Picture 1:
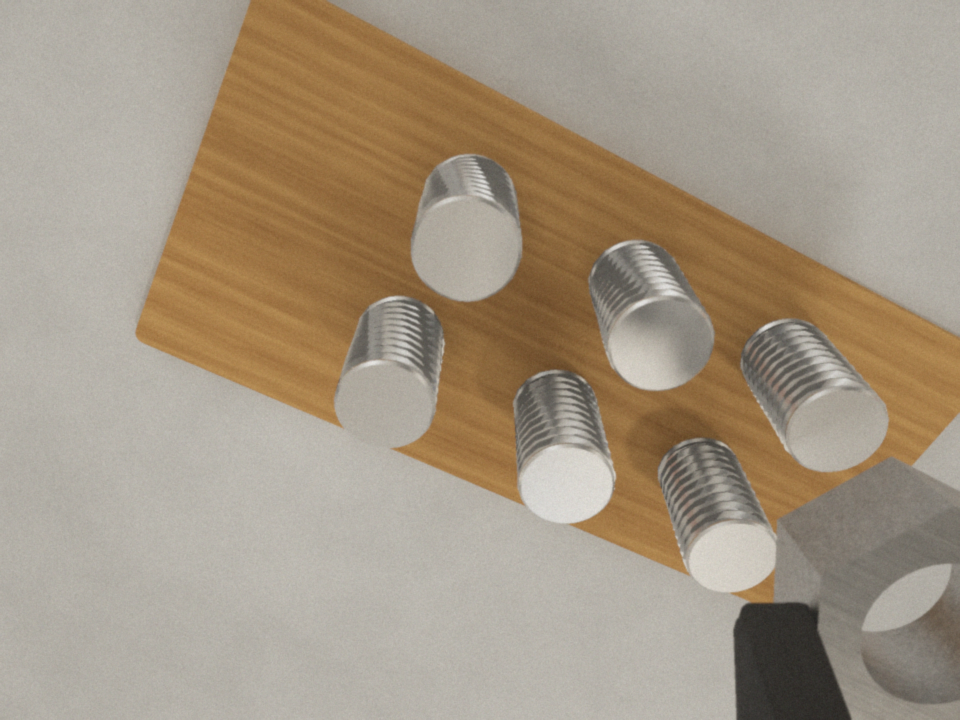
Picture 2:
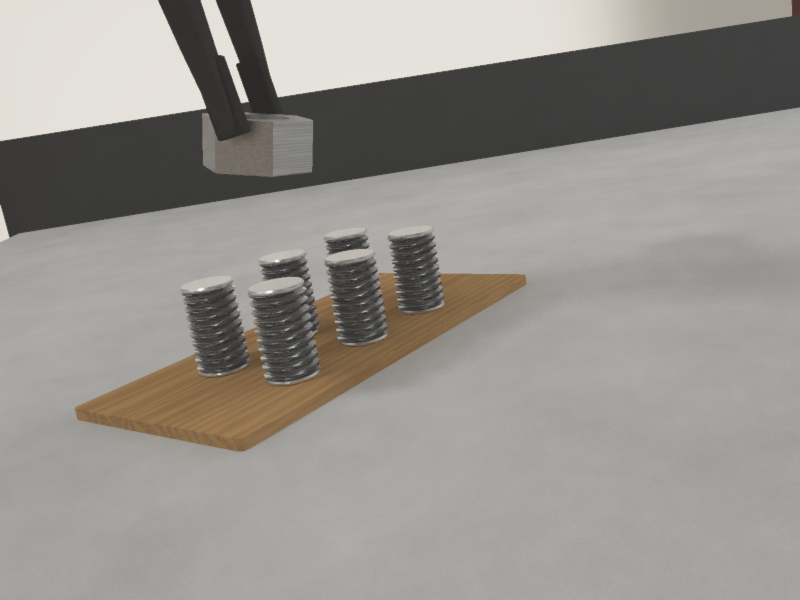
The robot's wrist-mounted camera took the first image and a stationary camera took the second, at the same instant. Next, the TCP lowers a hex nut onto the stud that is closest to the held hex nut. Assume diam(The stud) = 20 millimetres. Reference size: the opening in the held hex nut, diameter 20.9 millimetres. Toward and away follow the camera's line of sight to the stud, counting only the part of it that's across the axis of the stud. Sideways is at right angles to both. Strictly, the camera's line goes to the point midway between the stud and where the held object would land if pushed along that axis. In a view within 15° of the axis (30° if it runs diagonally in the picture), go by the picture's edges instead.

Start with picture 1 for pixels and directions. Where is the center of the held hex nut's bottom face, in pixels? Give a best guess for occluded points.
(881, 570)
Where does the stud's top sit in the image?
(837, 431)
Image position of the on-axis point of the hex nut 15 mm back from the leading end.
(933, 627)
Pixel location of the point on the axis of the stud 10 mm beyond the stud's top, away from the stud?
(858, 460)
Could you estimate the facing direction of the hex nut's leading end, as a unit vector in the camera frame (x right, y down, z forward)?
[0.01, -0.26, 0.97]
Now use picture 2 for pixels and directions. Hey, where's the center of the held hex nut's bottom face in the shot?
(257, 169)
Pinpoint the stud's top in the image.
(275, 284)
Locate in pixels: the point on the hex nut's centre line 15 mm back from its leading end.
(257, 123)
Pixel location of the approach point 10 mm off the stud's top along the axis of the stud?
(269, 255)
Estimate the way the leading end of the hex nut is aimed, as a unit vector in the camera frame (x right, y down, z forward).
[-0.05, 0.96, 0.28]
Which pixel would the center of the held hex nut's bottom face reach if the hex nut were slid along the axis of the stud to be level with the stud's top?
(278, 279)
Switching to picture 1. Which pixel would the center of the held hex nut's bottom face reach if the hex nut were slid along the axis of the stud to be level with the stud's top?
(796, 436)
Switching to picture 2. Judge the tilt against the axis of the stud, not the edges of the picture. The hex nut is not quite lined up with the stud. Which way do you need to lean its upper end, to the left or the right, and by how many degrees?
To the left, 11°
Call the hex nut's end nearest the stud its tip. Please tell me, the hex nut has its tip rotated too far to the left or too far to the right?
Too far to the left.
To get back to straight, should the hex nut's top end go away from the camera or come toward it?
Away
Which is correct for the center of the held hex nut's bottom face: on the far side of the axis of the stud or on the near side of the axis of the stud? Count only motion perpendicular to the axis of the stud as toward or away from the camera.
Far side
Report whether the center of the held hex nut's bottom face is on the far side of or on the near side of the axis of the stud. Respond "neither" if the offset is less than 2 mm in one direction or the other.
Far side
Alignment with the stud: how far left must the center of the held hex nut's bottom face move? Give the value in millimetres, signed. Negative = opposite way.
1.4
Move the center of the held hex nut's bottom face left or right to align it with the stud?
Left
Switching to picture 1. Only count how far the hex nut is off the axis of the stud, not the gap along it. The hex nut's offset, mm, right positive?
-6.7 mm
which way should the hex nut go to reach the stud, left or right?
right
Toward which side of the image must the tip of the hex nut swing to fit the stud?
Right
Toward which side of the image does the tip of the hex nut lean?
Left
